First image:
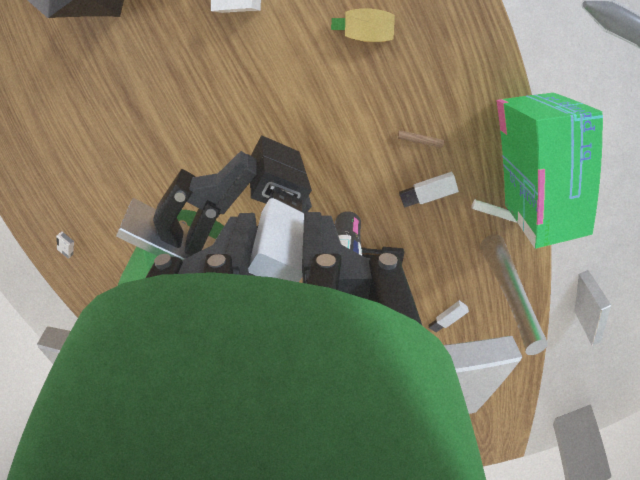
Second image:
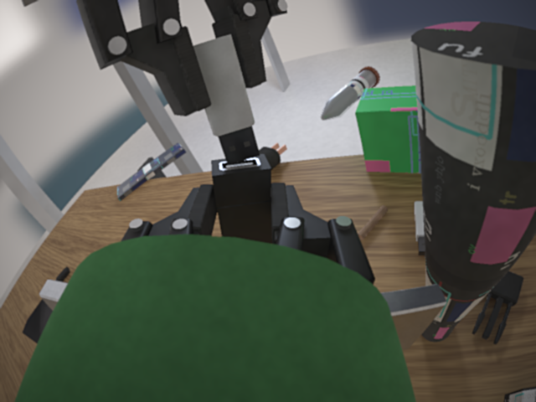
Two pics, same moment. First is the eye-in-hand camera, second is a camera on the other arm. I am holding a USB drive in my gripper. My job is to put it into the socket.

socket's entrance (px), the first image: [281, 194]
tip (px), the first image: [286, 197]
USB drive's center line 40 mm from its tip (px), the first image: [276, 266]
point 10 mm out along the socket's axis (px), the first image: [284, 209]
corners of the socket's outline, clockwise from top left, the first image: [269, 183], [298, 194], [292, 204], [263, 193]
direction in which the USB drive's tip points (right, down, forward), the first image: [-0.02, -0.57, 0.82]
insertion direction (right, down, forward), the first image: [-0.19, -0.65, 0.74]
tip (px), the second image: [243, 158]
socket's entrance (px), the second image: [239, 163]
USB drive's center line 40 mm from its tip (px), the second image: [209, 47]
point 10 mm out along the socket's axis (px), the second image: [237, 137]
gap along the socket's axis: 1.9 mm
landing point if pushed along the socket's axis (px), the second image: [243, 162]
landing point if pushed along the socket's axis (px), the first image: [285, 194]
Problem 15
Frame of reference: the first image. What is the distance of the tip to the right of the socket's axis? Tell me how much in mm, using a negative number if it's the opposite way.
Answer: 1.5
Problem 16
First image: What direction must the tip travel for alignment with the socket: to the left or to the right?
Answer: left
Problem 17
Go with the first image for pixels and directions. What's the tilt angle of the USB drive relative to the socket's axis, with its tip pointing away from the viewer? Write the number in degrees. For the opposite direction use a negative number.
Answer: 7
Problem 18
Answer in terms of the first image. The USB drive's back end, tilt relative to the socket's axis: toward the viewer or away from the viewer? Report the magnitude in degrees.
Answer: toward, 7°
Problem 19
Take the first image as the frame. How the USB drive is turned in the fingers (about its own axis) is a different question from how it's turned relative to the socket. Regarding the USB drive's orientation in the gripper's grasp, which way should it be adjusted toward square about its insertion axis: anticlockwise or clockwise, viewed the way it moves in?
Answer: Anticlockwise
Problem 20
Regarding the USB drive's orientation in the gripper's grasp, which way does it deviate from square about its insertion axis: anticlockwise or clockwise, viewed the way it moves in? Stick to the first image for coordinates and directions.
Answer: Clockwise
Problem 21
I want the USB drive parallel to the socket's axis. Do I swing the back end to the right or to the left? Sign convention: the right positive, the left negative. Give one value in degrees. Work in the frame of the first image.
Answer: 9
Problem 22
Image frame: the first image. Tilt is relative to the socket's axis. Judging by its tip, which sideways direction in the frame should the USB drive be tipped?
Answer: Left
